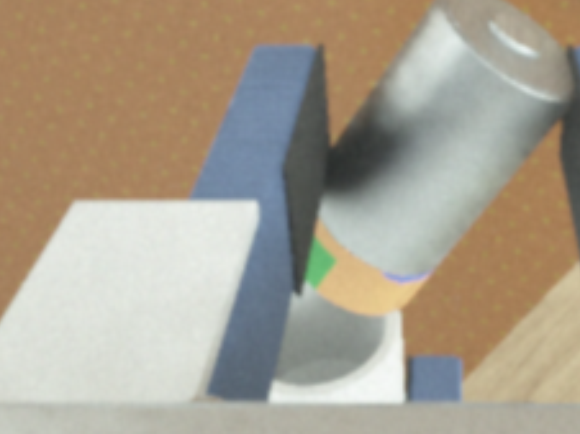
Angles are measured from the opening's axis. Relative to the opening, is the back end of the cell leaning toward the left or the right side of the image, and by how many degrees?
Toward the right side, 33 degrees

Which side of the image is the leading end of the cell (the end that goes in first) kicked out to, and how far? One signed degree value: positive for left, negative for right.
33°

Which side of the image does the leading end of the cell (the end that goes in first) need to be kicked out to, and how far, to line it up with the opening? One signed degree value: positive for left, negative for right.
-33°

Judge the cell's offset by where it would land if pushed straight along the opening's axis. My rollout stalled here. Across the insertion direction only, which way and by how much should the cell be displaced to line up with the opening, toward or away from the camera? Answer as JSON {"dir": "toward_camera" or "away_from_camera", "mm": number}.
{"dir": "away_from_camera", "mm": 1.8}

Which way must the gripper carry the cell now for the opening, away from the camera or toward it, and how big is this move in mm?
Away from the camera, 1.8 mm.

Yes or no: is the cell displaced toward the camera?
Yes

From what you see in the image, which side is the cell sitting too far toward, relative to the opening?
The right
